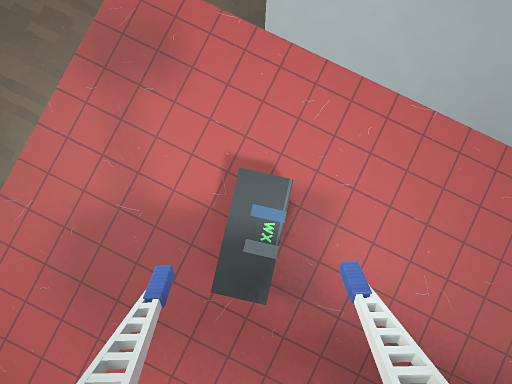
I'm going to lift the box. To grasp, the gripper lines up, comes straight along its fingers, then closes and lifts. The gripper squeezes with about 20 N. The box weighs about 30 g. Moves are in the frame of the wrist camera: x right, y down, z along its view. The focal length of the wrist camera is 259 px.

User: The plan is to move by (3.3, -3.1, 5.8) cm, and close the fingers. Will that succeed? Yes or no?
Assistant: No
